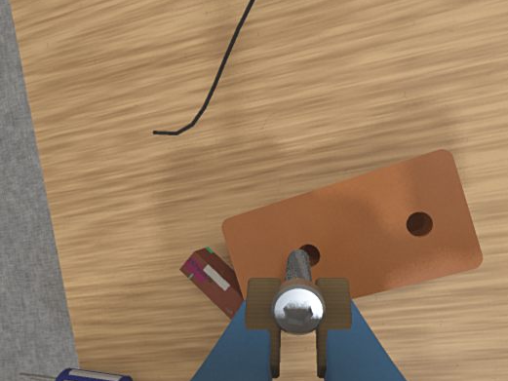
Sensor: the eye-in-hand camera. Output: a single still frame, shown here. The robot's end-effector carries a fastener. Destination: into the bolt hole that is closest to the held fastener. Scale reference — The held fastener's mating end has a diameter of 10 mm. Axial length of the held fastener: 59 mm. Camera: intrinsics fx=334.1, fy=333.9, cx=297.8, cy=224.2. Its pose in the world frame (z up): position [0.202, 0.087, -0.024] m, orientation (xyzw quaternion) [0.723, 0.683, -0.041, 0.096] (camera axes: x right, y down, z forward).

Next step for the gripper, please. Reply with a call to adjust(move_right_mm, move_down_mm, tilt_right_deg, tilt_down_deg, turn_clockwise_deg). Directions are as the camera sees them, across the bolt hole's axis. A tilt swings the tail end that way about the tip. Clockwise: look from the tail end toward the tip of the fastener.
adjust(3.1, 0.0, -11, -4, 0)

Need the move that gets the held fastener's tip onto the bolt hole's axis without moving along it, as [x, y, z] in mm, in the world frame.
[0.2, 3.1, 0.0]

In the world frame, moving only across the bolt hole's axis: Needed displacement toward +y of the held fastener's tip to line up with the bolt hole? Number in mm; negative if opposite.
3.1

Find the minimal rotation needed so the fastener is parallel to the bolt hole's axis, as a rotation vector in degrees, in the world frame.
[11, -5, 0]

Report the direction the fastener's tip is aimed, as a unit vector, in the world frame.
[-0.08, -0.19, -0.98]

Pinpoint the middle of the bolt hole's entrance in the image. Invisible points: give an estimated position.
[308, 255]

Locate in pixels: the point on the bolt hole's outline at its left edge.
[296, 255]

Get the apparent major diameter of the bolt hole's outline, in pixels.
24

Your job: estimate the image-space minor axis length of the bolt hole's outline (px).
23

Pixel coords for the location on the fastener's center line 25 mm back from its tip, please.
[298, 275]

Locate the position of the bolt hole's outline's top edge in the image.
[308, 244]

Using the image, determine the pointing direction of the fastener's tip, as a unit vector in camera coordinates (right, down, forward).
[0.00, -0.15, 0.99]

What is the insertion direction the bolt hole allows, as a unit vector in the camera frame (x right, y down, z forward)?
[0.19, -0.08, 0.98]

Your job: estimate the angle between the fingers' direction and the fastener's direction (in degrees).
43

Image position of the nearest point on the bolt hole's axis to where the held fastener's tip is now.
[305, 259]

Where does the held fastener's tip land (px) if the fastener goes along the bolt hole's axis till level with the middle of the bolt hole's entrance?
[301, 255]

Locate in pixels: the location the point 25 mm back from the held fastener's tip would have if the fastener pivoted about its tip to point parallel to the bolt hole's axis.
[285, 271]
